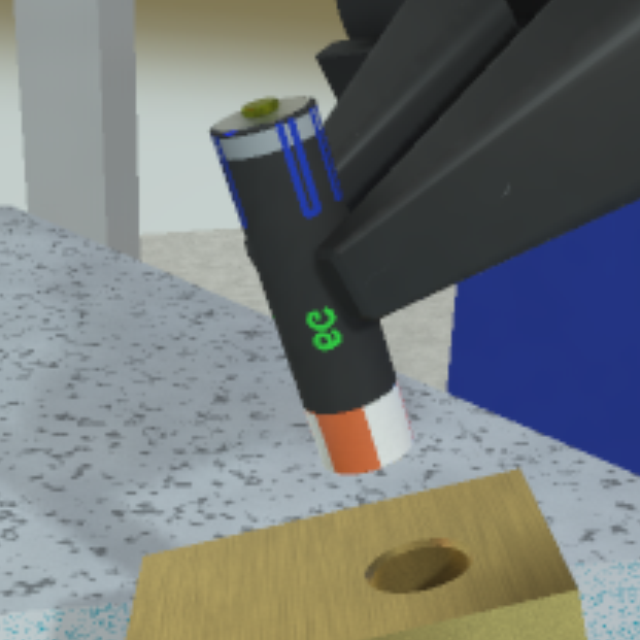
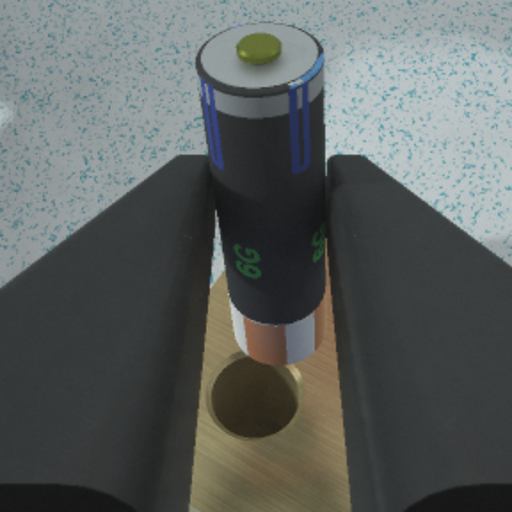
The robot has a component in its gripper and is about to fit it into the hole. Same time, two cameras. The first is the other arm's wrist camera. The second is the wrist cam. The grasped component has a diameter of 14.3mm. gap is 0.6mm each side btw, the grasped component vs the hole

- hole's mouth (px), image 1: (419,564)
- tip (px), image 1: (368,451)
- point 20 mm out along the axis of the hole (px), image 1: (392,447)
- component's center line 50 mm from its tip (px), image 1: (261,113)
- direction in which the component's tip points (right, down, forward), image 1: [0.23, 0.80, 0.55]
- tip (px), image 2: (280,327)
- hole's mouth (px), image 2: (255,392)
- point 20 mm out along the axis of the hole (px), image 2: (251,333)
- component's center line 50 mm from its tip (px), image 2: (259,53)
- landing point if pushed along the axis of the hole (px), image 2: (280,384)
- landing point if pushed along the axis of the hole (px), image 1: (395,561)

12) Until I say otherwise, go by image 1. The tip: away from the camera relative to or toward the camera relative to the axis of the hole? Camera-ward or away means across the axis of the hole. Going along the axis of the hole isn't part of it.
away

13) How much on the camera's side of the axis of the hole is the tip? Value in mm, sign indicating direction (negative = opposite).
-3.1

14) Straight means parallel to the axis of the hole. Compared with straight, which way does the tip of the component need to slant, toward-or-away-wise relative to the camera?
Toward the camera

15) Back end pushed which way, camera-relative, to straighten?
Away from the camera.

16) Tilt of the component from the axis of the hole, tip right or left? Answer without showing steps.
right

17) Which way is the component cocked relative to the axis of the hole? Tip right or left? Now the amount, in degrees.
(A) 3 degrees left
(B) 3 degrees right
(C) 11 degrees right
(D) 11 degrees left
B
